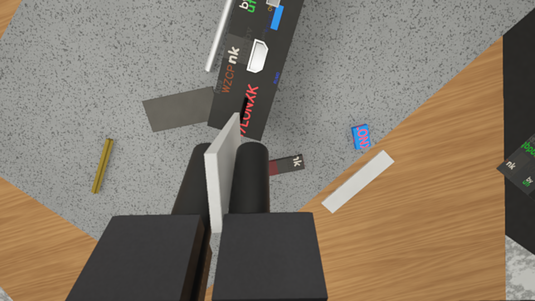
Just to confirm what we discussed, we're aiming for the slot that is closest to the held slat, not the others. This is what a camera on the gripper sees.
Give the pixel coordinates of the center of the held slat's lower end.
(237, 129)

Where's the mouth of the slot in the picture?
(243, 111)

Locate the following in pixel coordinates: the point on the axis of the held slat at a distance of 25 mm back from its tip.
(235, 137)

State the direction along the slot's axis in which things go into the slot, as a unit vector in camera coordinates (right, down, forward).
[0.01, -0.33, 0.95]

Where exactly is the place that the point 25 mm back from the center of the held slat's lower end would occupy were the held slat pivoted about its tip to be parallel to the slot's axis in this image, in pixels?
(232, 140)

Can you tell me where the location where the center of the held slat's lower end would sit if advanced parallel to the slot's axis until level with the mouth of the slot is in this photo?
(243, 116)

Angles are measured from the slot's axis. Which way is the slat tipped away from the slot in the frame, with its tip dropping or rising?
dropping

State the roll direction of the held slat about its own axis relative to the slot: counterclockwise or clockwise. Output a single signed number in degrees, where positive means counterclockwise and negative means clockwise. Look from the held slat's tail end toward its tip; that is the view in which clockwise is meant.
18

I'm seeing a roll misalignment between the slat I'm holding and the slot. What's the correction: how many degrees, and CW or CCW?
18° CW

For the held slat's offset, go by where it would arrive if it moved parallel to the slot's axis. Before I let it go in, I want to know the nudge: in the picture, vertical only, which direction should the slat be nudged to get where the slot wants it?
Up

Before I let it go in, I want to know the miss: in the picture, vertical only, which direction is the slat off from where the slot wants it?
Down

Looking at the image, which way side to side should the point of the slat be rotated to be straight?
Right

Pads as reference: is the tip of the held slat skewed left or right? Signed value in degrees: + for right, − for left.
-3
